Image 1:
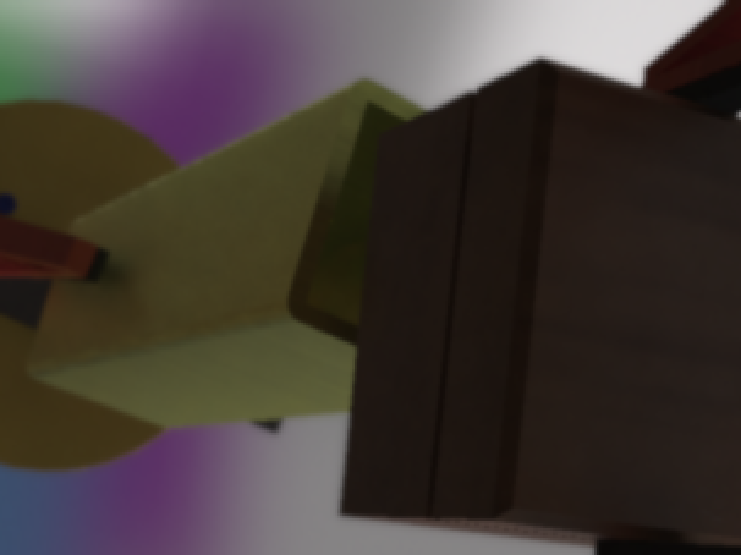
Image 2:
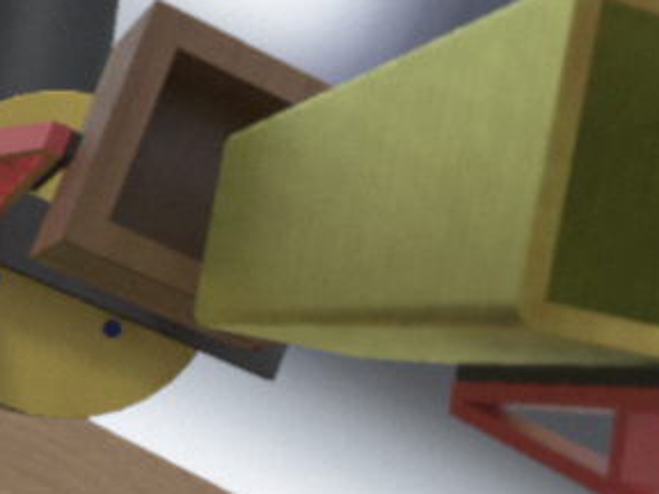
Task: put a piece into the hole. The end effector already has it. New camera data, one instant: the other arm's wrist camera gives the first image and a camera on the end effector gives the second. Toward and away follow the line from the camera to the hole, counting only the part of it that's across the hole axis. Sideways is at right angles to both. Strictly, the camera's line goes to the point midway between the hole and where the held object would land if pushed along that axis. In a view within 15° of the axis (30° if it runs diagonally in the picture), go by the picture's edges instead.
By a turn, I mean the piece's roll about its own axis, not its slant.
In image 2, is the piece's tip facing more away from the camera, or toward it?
away
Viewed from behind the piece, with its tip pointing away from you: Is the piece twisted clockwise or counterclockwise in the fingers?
clockwise
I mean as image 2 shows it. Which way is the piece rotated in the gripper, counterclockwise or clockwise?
clockwise
